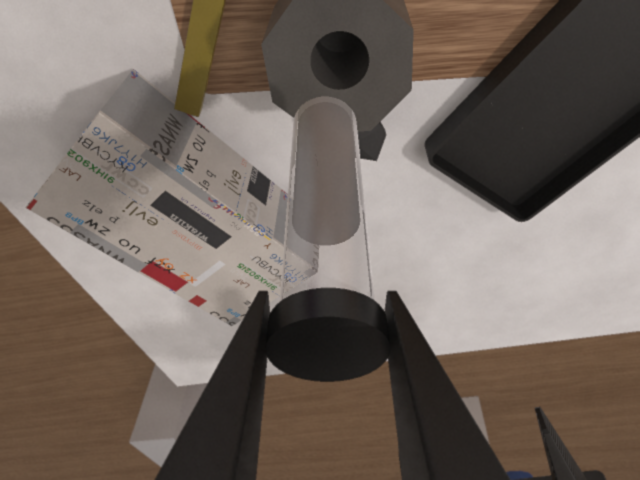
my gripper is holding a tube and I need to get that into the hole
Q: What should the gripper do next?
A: Tilt the tube's back end 2.5° closer to the camera, pivoting on its tip. Move the tube 5.7 mm right and 9.5 mm closer to the camera. Then guide it straight in.
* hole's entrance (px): [339, 61]
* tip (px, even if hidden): [324, 124]
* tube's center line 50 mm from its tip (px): [325, 204]
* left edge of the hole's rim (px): [310, 61]
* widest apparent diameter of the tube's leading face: 57 px
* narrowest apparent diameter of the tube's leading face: 50 px
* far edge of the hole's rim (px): [338, 89]
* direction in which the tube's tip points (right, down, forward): [0.00, -0.72, 0.70]
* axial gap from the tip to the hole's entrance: 41.5 mm
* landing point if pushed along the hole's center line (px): [327, 81]
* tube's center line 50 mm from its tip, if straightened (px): [321, 199]
